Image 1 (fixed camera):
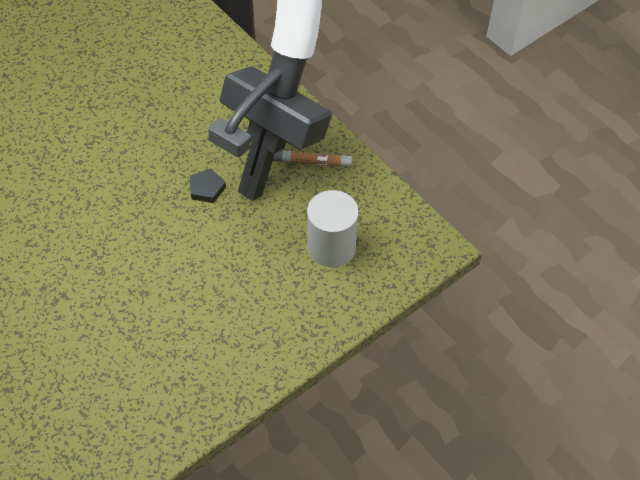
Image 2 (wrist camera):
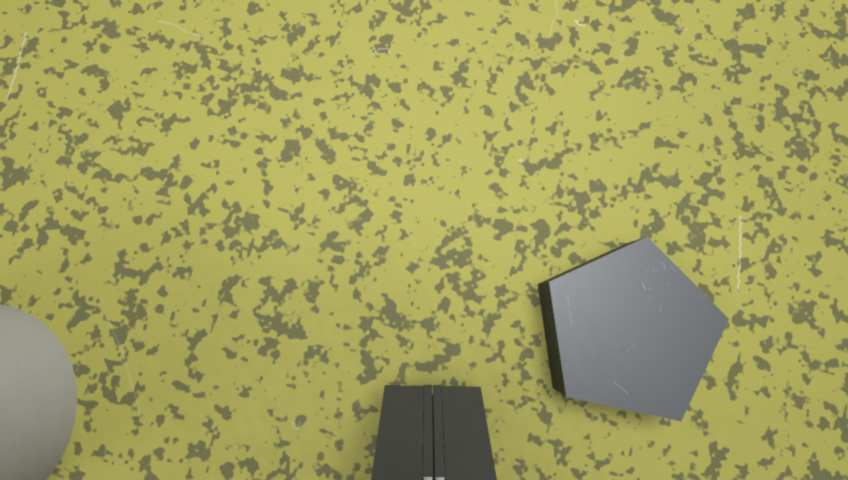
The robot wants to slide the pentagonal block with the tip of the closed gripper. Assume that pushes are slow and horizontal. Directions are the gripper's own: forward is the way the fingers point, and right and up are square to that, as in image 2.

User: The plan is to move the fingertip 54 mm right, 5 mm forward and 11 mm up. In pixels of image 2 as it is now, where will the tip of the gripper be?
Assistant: (612, 376)

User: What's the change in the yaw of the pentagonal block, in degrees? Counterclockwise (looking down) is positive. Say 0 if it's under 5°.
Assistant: 28

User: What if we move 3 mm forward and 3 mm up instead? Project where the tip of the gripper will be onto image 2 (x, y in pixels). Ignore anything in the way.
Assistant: (431, 401)
